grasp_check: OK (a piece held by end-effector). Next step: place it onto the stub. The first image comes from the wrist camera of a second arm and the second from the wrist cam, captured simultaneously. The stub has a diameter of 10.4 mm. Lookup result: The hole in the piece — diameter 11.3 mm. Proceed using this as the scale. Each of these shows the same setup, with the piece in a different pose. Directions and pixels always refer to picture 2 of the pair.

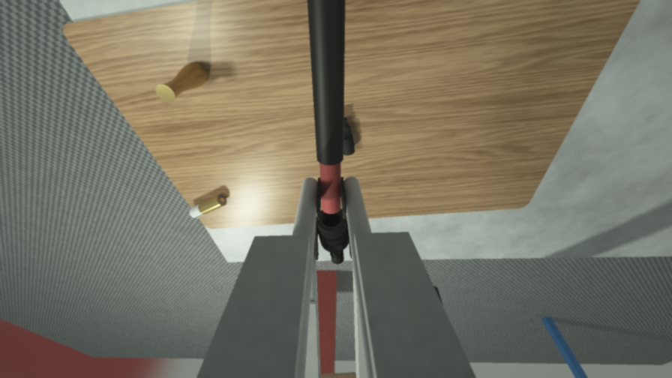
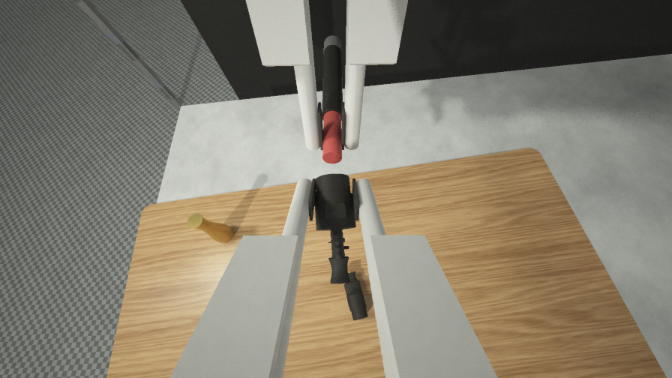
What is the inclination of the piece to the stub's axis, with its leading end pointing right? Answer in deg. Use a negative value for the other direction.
-5

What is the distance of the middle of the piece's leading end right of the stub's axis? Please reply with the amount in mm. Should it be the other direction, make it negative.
0.0

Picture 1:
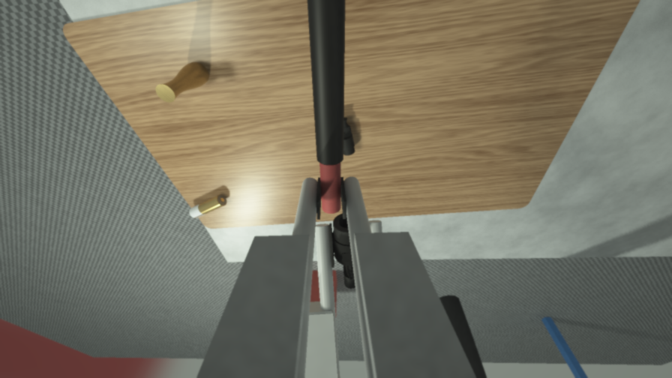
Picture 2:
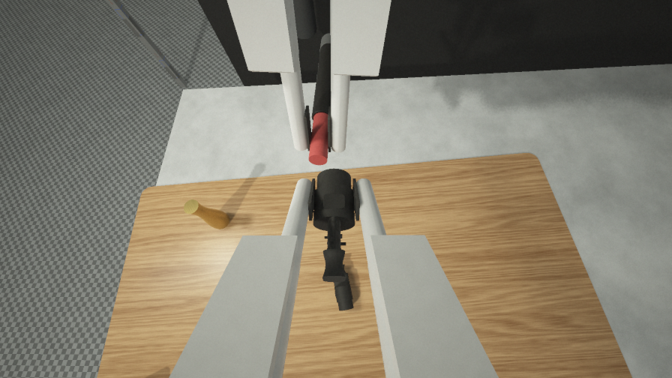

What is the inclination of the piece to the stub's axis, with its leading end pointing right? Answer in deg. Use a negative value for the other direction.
-3

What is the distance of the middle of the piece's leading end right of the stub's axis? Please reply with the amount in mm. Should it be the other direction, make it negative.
9.5

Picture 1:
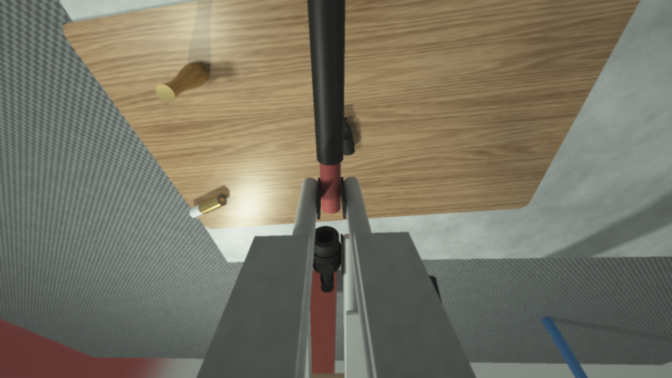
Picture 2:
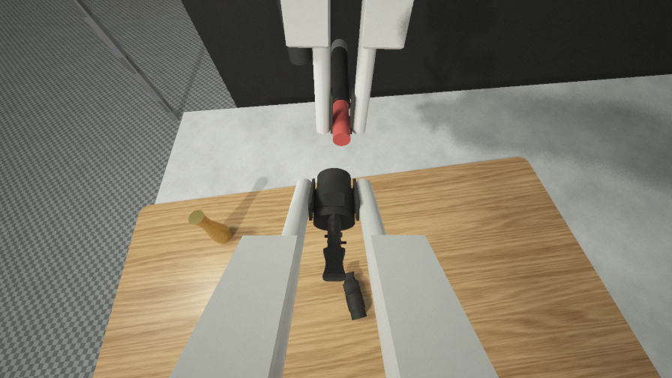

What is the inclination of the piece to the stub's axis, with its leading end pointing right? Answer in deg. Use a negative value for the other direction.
0

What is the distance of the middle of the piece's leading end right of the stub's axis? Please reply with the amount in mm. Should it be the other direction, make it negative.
-4.5

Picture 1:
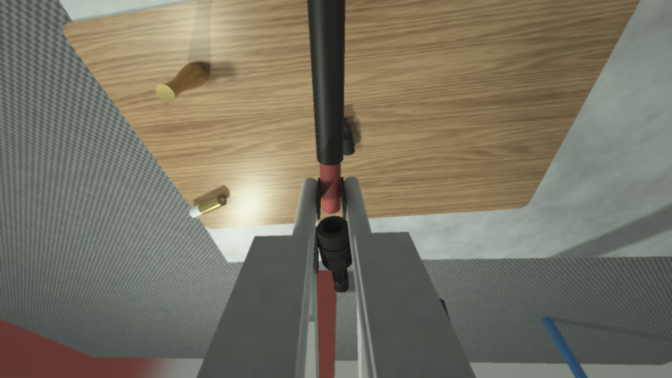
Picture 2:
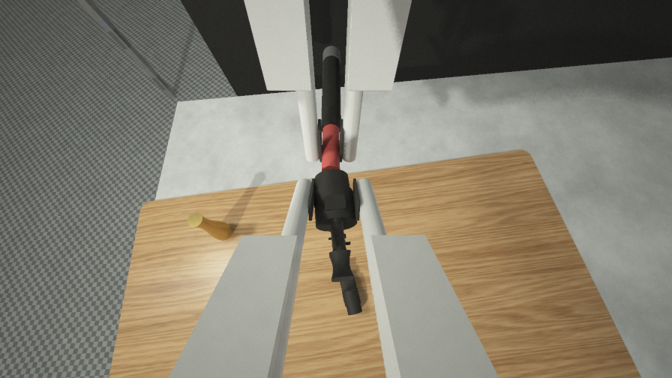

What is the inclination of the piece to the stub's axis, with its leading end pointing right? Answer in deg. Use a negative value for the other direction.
-6

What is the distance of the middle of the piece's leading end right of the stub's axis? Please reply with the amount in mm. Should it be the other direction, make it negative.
0.4

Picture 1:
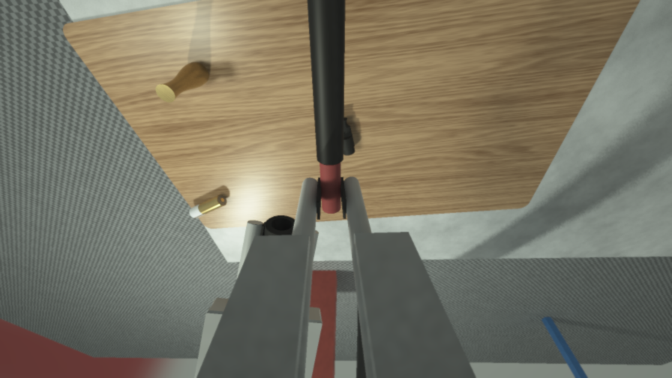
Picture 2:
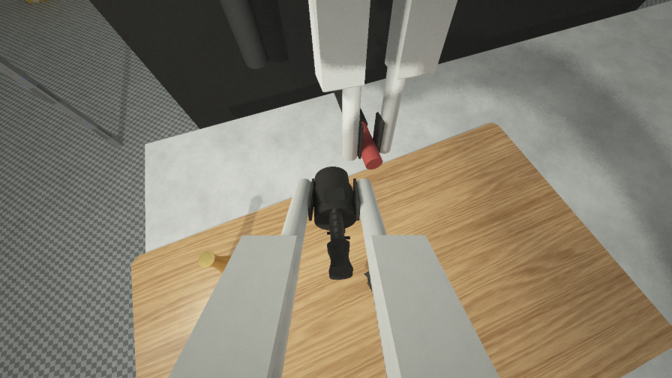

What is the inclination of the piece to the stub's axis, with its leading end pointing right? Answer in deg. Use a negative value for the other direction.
8

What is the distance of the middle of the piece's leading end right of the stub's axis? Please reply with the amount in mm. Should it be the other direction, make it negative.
-24.8

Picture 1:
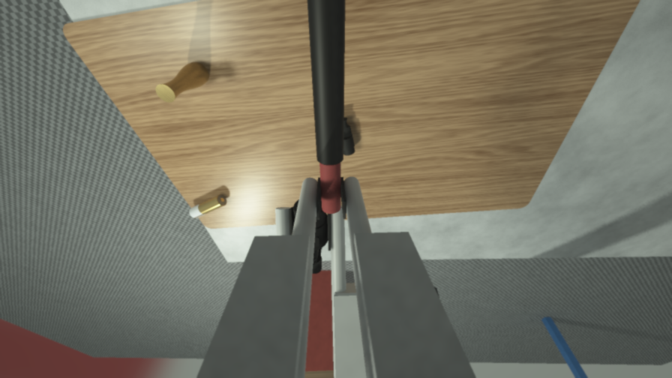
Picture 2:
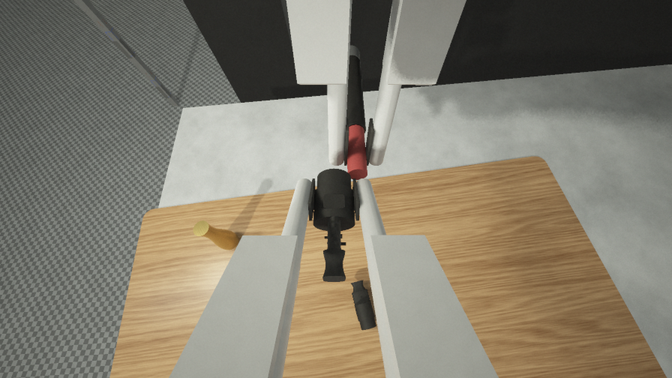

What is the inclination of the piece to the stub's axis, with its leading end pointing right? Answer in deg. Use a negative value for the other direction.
0

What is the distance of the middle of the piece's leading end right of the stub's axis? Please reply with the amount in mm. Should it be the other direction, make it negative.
-12.4
